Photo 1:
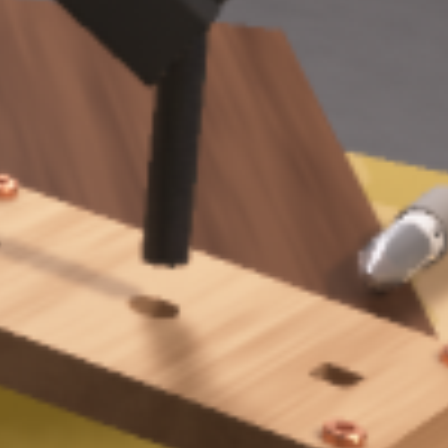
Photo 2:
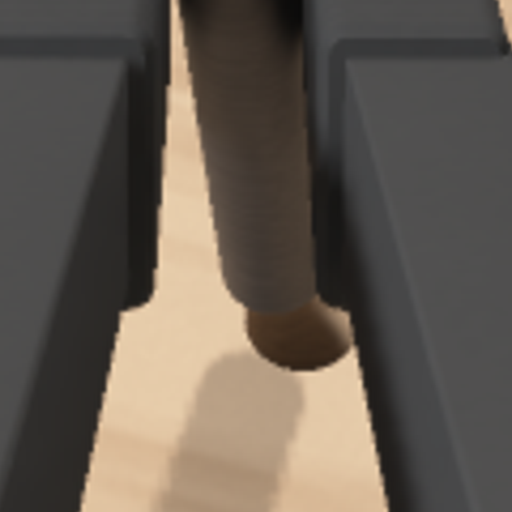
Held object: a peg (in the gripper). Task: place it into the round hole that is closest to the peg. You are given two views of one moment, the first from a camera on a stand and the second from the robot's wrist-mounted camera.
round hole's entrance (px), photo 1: (153, 307)
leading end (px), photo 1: (164, 260)
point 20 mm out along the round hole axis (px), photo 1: (177, 181)
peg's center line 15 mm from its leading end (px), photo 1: (173, 162)
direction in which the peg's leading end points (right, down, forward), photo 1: [-0.09, 0.99, 0.14]
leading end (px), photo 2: (274, 263)
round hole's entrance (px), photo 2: (302, 318)
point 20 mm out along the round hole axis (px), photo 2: (309, 150)
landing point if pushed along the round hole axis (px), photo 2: (272, 317)
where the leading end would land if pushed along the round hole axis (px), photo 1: (156, 302)
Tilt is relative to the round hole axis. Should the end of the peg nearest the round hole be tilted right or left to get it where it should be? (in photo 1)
left
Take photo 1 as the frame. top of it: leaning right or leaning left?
left
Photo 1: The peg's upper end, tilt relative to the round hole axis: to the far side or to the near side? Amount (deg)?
4.8 degrees to the far side
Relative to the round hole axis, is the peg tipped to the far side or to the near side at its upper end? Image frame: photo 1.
far side
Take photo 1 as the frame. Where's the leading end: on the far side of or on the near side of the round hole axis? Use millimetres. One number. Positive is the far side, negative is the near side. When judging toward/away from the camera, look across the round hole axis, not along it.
+2.0
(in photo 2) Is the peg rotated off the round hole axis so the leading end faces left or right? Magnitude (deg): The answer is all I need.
3.7 degrees right
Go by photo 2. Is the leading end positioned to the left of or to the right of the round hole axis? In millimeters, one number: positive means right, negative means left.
-2.1
